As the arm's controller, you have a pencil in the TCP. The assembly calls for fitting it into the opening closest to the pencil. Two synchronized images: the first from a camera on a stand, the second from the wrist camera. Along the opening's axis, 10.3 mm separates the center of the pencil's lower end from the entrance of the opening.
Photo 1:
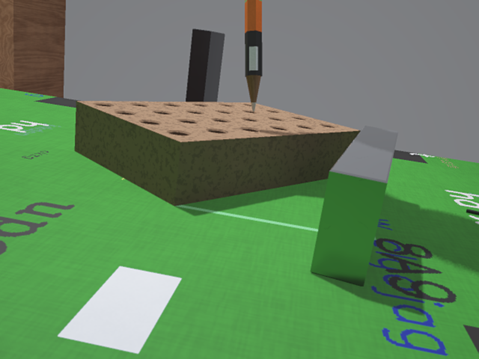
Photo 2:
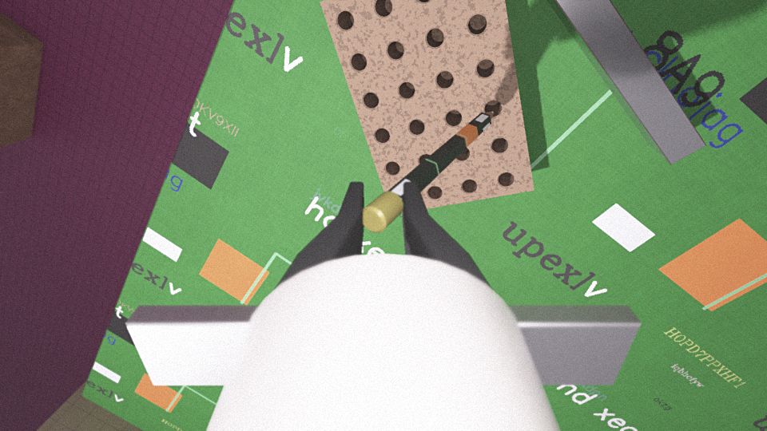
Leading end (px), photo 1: [253, 111]
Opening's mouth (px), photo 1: [250, 129]
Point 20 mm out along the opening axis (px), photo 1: [255, 94]
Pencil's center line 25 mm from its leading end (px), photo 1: [253, 67]
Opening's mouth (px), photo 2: [493, 109]
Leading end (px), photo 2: [492, 112]
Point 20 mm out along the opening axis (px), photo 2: [493, 117]
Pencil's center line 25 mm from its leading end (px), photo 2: [480, 123]
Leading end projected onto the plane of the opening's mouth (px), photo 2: [492, 107]
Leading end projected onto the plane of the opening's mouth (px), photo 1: [251, 129]

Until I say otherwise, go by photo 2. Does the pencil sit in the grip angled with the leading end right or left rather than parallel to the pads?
Right

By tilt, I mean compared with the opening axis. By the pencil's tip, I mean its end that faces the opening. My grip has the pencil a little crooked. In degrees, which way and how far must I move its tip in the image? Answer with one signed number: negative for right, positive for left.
16.6°

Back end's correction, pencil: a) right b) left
a

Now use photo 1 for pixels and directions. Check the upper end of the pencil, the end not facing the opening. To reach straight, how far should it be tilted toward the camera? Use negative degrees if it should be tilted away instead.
14.6°
